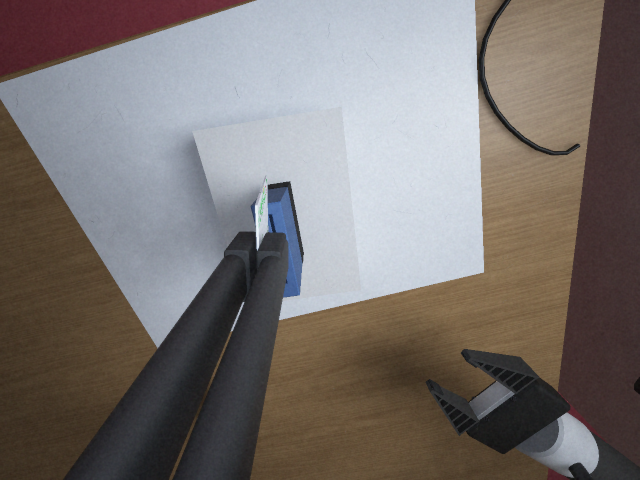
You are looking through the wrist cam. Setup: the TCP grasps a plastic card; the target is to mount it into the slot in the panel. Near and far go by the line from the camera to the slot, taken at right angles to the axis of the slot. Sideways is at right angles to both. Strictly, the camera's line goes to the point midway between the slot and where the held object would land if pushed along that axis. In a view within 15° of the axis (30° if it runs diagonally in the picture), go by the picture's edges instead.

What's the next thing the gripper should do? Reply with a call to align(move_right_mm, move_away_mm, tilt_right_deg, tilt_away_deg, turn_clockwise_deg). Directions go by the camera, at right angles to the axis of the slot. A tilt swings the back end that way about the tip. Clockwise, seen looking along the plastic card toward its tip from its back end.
align(16.2, 22.5, -6, 4, -11)
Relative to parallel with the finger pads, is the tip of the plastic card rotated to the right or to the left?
left
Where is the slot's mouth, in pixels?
[278, 251]
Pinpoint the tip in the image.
[267, 215]
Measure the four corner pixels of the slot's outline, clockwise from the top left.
[268, 215], [271, 214], [287, 283], [284, 283]
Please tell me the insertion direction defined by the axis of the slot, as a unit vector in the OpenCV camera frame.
[-0.03, -0.37, 0.93]
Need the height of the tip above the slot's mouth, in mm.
1
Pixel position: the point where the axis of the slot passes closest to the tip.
[278, 251]
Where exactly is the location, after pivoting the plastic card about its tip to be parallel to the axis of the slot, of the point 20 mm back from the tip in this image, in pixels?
[262, 224]
